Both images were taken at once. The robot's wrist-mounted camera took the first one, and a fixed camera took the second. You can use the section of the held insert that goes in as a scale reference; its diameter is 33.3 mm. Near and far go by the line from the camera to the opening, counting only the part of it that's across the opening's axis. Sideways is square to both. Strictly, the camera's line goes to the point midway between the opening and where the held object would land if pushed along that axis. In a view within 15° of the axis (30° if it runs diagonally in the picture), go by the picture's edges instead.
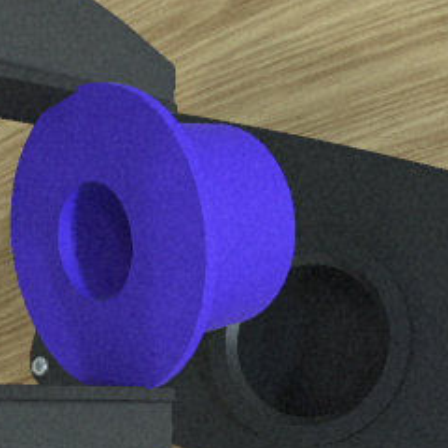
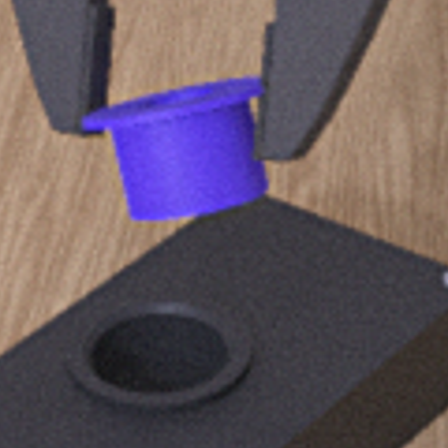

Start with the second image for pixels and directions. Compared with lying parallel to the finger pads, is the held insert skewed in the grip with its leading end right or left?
Right
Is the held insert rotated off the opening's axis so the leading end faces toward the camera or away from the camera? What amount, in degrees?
Toward, 24°
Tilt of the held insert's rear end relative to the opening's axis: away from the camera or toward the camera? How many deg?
Away, 24°
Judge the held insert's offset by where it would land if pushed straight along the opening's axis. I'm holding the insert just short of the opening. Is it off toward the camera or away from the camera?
It's off toward the camera.
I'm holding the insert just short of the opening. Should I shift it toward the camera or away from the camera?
I should shift it away from the camera.
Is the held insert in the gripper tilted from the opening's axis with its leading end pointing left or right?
Right
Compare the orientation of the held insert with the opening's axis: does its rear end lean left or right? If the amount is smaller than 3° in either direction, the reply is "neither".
Left
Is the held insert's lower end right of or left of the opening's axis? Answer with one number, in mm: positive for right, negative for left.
12.6
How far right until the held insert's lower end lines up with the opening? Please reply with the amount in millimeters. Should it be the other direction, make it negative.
-12.6
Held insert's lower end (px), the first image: x=214, y=224
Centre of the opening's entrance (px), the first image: x=304, y=338
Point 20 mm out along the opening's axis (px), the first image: x=269, y=326
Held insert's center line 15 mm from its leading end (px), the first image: x=145, y=234
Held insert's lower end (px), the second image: x=199, y=202
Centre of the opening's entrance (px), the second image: x=158, y=346
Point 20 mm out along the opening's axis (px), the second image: x=152, y=278
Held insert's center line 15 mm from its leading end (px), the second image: x=185, y=140
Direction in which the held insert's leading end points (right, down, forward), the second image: [0.22, 0.98, -0.01]
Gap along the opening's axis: 44.0 mm
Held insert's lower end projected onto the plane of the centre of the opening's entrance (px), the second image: x=211, y=356
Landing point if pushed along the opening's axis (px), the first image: x=304, y=276
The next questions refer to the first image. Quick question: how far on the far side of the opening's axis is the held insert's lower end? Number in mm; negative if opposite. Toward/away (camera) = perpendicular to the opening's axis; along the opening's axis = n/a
6.1
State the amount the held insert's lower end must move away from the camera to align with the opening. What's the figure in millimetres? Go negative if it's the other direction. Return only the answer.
-6.1
